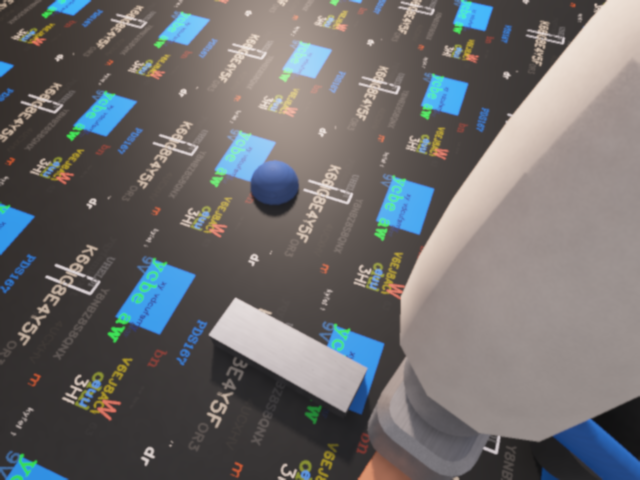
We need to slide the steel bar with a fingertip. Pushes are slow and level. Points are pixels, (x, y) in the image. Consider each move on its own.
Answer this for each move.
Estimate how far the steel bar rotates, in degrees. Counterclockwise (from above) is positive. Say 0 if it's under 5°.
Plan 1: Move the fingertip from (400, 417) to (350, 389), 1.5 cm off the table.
0
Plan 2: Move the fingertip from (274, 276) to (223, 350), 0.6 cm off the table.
37
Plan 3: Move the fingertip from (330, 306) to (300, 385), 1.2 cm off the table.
-38
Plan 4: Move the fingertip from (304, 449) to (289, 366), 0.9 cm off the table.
10
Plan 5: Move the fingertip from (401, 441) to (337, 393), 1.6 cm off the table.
0
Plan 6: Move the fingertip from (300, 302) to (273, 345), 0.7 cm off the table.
23
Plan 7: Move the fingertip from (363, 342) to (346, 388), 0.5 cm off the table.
-22
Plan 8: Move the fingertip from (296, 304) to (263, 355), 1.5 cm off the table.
33
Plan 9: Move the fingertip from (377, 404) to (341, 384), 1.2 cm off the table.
0
